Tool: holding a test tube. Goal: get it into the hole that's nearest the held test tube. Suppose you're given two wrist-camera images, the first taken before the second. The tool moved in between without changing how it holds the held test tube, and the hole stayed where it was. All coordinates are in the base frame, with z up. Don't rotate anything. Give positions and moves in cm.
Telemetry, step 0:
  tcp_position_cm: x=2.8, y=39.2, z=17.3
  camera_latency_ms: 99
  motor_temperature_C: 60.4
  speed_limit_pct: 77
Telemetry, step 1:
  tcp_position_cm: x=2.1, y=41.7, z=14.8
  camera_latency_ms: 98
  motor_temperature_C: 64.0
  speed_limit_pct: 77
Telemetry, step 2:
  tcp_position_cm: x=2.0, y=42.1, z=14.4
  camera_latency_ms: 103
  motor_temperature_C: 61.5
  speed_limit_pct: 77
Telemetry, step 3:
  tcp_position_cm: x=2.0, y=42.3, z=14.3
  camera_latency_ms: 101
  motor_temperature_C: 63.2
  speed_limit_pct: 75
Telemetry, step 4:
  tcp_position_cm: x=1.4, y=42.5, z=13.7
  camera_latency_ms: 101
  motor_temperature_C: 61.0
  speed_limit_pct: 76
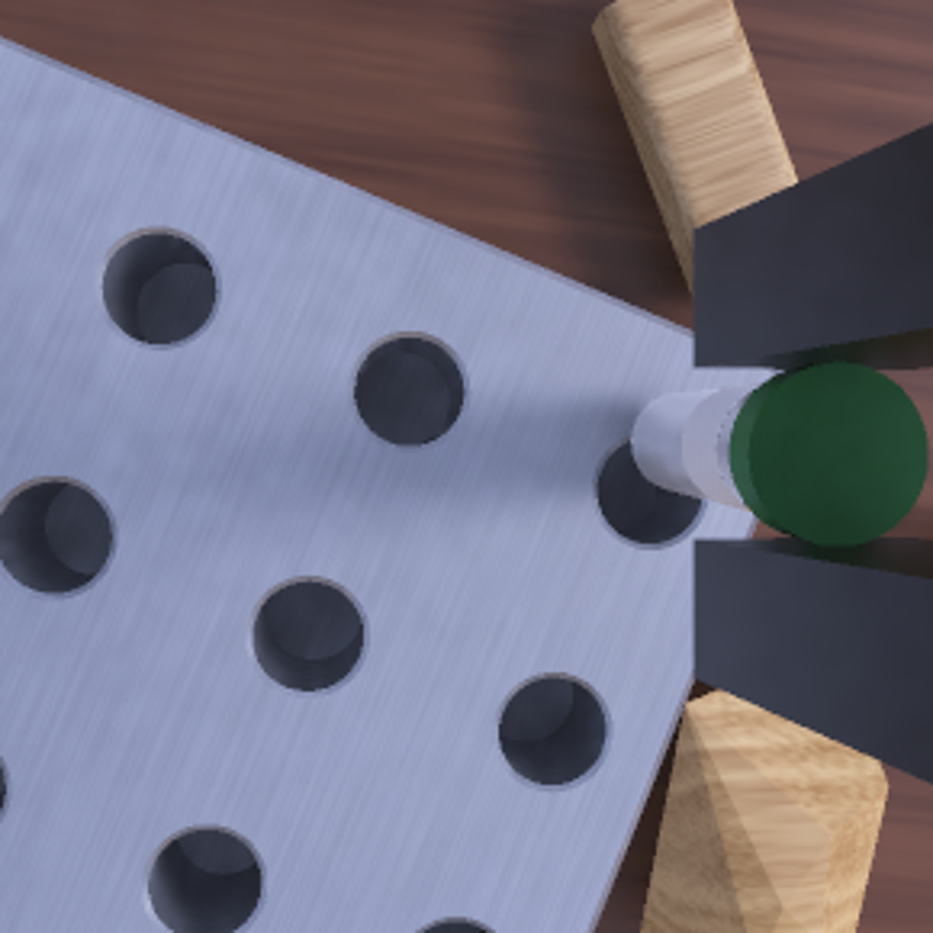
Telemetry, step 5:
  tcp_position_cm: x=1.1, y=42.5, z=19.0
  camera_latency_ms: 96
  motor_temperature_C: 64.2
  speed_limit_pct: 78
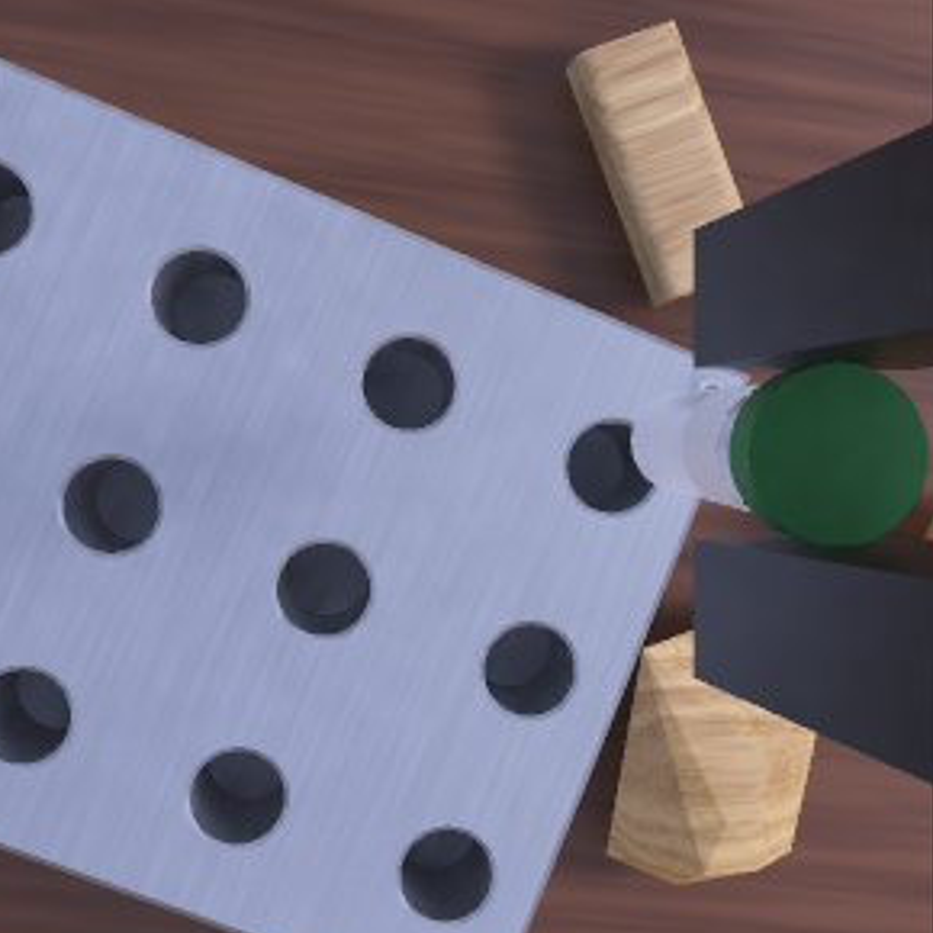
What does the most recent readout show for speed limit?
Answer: 78%
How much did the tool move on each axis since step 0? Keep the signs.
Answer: x=-1.7, y=3.3, z=1.7
